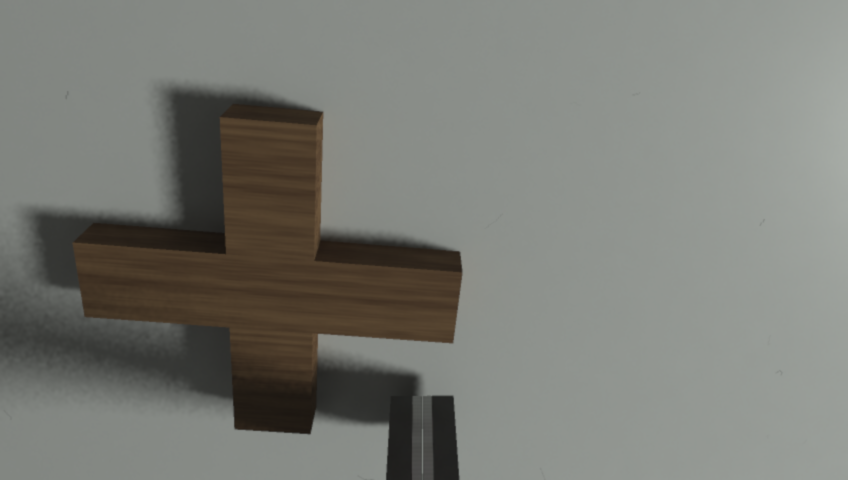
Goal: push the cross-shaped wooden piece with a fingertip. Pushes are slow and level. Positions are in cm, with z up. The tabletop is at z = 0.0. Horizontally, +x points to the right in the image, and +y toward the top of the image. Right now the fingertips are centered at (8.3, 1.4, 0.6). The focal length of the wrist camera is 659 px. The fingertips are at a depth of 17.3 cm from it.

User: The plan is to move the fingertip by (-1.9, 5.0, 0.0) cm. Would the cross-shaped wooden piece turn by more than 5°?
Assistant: Yes

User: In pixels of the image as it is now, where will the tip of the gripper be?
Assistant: (337, 249)
